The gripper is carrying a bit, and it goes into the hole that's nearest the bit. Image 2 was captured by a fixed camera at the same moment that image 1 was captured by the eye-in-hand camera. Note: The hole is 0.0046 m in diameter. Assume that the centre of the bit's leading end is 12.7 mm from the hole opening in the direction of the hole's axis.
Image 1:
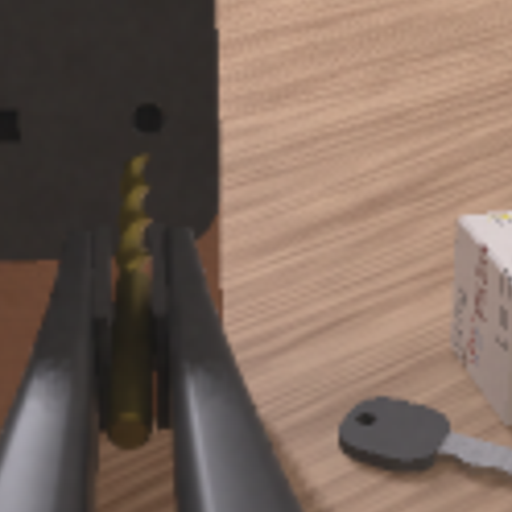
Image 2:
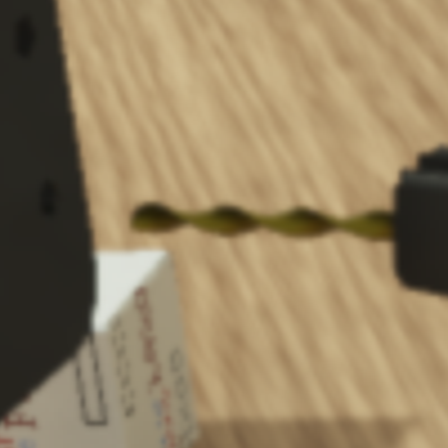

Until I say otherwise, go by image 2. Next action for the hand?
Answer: Shift the bit 2.1 mm up in the image and 1.2 mm away from the camera. Then guide it straight in.
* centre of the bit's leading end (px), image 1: [136, 162]
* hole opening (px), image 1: [148, 120]
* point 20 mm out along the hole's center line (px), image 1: [150, 172]
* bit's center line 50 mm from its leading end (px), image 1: [131, 345]
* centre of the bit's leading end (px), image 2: [135, 217]
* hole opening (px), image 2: [50, 198]
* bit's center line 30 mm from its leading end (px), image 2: [352, 224]
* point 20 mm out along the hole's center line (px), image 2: [192, 202]
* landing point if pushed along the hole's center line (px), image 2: [45, 214]
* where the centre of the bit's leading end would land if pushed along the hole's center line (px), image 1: [135, 130]
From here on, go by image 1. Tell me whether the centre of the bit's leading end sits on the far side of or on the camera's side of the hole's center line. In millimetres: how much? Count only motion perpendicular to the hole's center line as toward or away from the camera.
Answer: far side, 1.5 mm
